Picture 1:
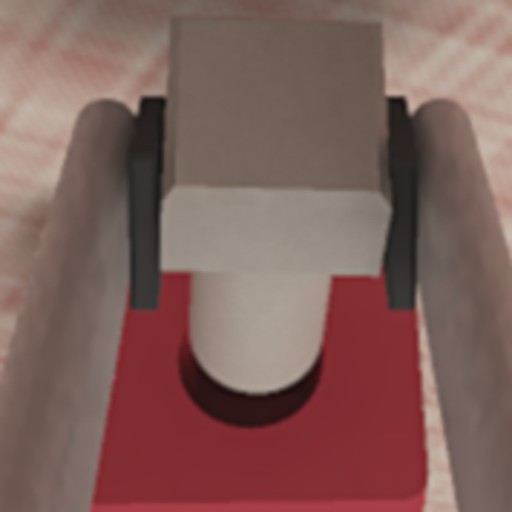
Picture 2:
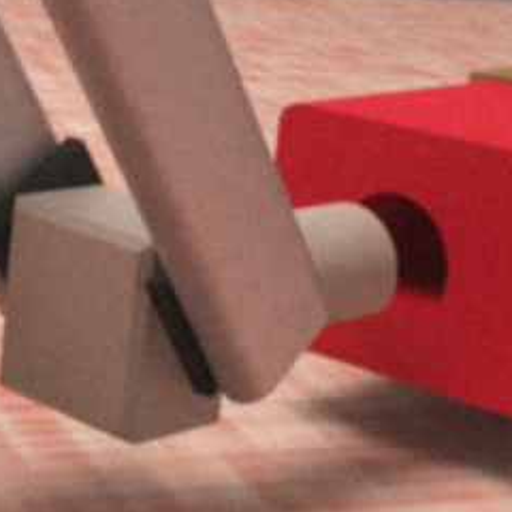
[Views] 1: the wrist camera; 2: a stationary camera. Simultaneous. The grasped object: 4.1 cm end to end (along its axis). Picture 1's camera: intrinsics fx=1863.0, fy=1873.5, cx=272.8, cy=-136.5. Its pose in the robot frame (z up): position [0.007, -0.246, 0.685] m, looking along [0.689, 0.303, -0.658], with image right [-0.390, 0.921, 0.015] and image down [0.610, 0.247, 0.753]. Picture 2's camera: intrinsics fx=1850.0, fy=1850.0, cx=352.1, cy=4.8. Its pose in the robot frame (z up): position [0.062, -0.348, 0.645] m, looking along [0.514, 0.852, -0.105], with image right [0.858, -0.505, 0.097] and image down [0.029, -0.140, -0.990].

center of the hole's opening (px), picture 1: (250, 358)
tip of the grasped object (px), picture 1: (255, 330)
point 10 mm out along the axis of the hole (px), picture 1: (249, 313)
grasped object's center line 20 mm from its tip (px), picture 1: (265, 230)
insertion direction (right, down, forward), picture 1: [0.00, 0.66, 0.75]
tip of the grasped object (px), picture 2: (349, 263)
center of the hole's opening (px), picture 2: (391, 259)
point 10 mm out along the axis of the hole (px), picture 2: (337, 272)
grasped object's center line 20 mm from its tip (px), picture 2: (224, 288)
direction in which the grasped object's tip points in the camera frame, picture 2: [0.63, -0.01, 0.78]
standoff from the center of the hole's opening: 7.1 mm
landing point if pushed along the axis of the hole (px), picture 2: (387, 255)
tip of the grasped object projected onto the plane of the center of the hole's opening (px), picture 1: (256, 362)
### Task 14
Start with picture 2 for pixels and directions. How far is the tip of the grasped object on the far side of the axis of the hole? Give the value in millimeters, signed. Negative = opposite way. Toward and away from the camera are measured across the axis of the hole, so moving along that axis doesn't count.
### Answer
0.4
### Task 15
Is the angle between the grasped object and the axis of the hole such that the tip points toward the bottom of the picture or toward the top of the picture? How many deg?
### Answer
1.5 deg down
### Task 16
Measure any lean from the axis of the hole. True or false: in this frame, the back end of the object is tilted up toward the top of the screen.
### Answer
True
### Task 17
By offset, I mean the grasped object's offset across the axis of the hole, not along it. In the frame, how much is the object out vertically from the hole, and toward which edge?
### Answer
0.6 mm, toward the top edge
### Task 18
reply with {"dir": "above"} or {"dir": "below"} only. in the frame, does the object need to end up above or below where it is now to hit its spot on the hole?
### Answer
{"dir": "below"}
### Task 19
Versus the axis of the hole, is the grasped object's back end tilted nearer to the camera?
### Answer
no
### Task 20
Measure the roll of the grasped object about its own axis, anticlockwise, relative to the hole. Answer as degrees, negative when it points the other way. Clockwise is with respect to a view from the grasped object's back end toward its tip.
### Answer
-0.9
